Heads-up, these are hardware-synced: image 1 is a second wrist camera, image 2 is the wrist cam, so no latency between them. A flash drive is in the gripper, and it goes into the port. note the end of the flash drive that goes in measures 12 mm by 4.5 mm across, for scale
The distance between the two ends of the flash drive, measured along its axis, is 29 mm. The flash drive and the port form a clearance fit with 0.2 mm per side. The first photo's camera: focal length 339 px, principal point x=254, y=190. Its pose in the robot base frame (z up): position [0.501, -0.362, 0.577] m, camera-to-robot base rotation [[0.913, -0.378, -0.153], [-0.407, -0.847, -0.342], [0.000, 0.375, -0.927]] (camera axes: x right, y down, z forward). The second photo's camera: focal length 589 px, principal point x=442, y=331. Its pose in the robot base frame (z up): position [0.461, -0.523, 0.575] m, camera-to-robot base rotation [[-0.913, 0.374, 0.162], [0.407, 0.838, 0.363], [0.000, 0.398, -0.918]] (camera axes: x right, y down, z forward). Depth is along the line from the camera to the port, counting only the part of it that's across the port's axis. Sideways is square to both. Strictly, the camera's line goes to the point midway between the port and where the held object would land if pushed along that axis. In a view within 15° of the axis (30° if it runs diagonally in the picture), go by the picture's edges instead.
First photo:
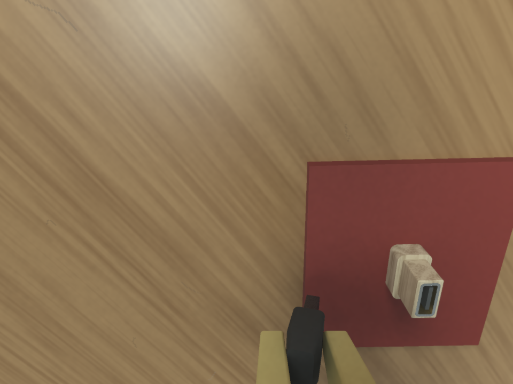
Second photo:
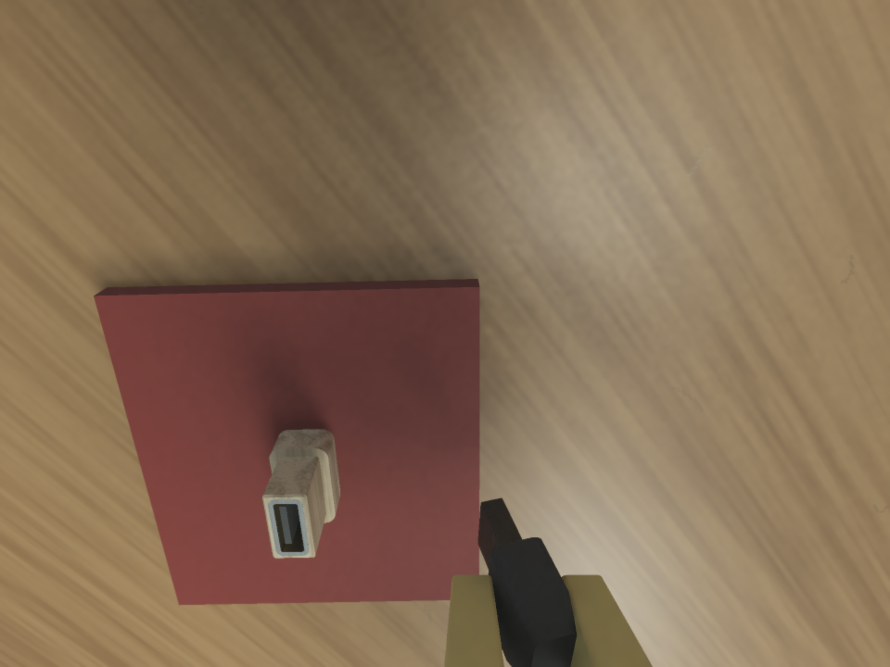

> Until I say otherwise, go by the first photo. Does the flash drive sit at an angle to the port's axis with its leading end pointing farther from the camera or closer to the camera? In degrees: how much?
farther, 14°
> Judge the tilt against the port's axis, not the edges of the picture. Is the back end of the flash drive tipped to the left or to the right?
left
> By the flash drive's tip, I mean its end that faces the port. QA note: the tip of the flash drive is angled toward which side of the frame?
Right
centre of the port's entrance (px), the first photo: x=427, y=300
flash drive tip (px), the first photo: x=312, y=310
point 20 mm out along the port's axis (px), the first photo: x=459, y=346
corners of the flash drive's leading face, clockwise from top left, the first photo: x=306, y=294, x=319, y=296, x=317, y=326, x=304, y=324
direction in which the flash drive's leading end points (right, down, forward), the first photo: [0.27, -0.23, 0.93]
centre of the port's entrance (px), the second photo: x=289, y=528
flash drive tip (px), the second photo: x=489, y=520
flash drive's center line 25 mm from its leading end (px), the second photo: x=541, y=638
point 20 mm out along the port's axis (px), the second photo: x=261, y=610
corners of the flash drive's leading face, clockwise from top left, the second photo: x=480, y=501, x=502, y=496, x=498, y=538, x=477, y=543
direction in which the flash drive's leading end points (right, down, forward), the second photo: [-0.27, -0.50, 0.82]
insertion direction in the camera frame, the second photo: [0.00, -0.40, 0.92]
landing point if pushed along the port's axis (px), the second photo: x=488, y=515
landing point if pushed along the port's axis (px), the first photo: x=311, y=307
